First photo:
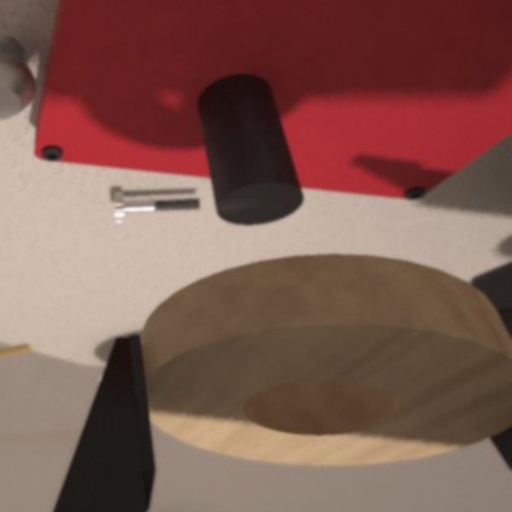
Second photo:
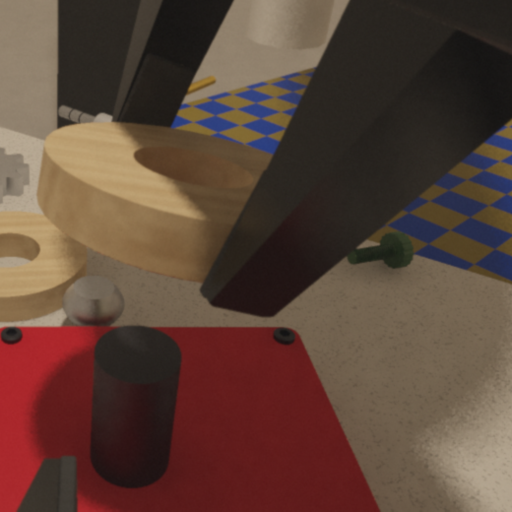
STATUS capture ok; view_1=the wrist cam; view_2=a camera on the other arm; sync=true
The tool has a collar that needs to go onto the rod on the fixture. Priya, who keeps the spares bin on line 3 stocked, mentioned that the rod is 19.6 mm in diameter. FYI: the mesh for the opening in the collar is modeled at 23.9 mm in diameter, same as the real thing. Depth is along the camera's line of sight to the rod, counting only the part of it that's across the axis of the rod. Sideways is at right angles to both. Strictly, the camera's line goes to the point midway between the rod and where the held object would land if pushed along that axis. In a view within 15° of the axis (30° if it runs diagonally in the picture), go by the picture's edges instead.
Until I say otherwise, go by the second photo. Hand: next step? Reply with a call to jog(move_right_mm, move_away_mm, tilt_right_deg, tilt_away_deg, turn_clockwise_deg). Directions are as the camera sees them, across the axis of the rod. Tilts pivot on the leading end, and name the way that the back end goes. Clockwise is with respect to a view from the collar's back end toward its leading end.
jog(-6.3, -3.4, -7, -9, 0)
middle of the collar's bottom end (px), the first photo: (303, 347)
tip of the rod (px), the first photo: (259, 205)
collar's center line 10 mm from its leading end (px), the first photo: (316, 405)
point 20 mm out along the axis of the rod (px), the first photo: (279, 288)
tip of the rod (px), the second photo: (137, 352)
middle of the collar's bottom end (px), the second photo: (180, 216)
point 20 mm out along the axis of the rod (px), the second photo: (144, 279)
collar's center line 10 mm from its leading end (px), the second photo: (191, 170)
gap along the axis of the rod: 34 mm
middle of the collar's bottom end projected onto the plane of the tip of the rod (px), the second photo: (166, 346)
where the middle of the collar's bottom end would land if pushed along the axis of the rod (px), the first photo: (264, 189)
